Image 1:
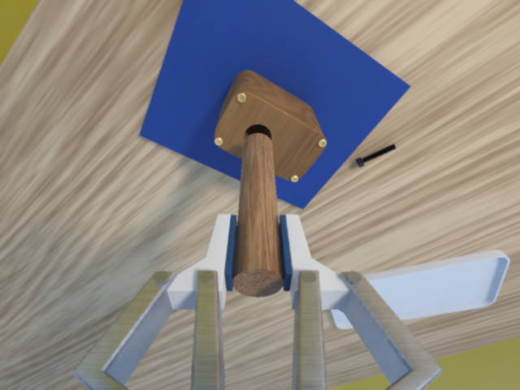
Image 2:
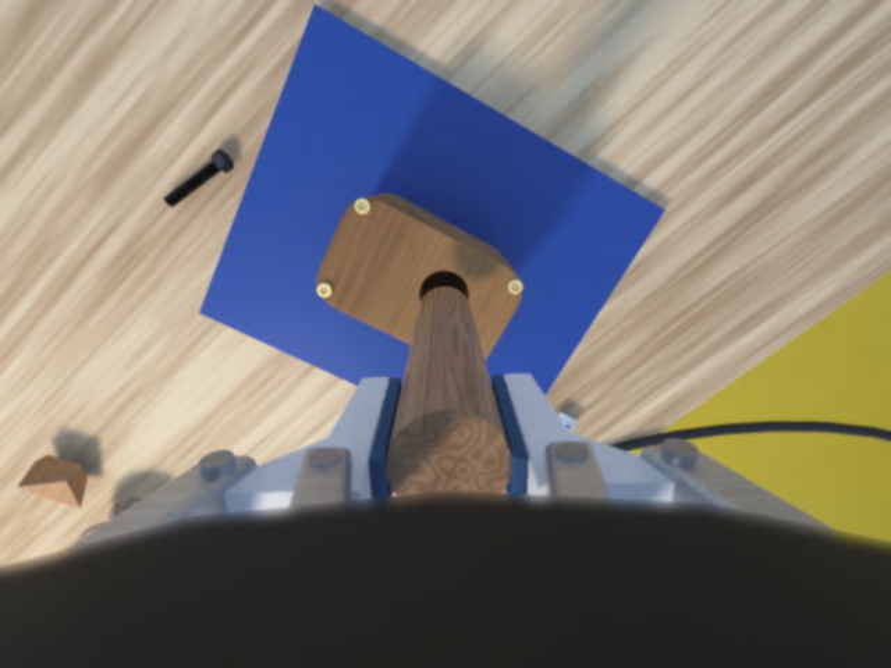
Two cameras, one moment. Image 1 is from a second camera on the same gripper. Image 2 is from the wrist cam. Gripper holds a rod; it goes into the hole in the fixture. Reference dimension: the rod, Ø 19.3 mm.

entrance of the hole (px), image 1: (257, 137)
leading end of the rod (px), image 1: (257, 146)
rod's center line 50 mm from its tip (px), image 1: (257, 194)
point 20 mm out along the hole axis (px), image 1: (257, 150)
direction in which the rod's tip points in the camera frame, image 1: [-0.01, -0.64, 0.77]
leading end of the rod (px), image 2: (444, 312)
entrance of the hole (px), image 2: (444, 295)
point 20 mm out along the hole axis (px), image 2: (444, 308)
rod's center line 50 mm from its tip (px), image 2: (445, 356)
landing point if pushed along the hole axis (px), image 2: (444, 300)
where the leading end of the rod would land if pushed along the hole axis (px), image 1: (257, 134)

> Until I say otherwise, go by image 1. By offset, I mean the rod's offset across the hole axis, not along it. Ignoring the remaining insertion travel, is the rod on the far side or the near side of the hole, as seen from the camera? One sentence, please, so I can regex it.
It is on the near side.

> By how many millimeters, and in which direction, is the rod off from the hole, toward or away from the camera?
2.1 mm toward the camera

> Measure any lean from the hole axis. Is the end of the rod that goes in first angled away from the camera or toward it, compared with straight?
toward

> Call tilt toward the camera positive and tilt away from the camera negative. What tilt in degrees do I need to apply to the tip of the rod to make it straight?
-2°

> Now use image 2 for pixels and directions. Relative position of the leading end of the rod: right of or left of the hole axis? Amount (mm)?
right, 0.1 mm
